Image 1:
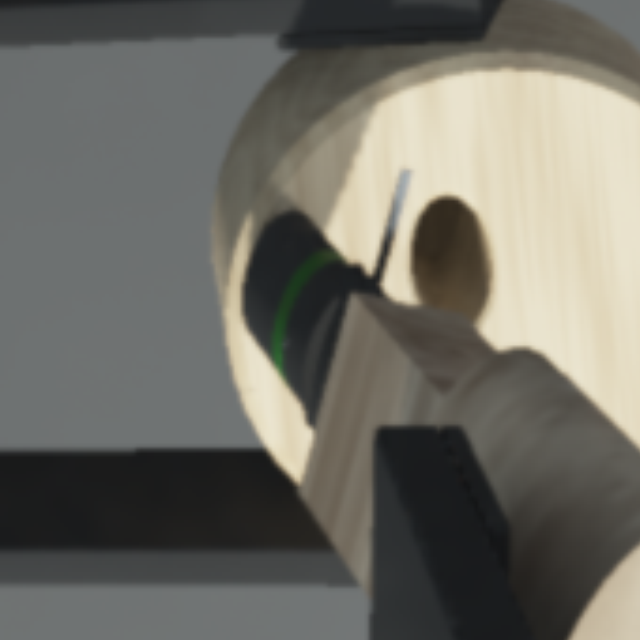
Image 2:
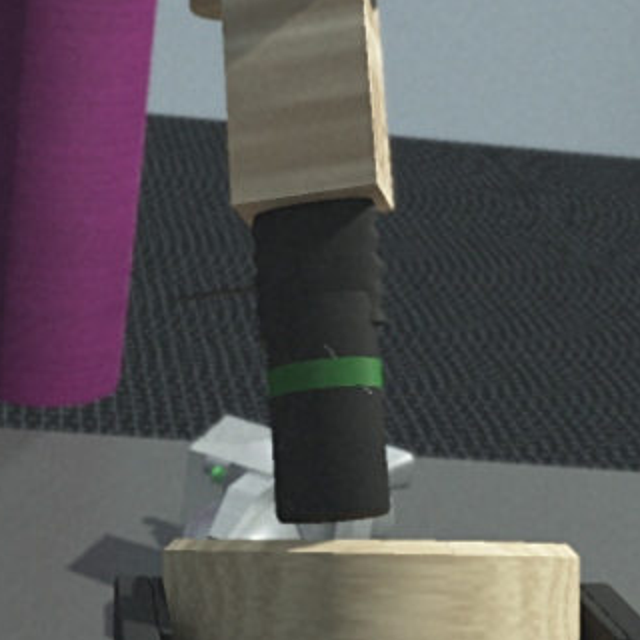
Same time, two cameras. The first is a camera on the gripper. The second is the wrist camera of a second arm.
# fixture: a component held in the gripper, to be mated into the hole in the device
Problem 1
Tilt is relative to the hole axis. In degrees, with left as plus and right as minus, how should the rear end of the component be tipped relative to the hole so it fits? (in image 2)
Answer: -4°
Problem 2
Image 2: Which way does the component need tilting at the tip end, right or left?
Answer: Left
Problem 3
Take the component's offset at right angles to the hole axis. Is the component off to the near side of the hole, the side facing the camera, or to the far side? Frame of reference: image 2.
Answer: near
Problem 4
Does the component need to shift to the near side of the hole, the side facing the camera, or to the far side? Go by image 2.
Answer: far
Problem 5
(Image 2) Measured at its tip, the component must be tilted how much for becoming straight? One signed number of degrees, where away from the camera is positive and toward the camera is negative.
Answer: +8°
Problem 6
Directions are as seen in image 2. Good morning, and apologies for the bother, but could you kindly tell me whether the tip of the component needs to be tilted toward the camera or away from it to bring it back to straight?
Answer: Away
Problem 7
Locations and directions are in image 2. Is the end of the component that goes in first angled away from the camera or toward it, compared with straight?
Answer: toward
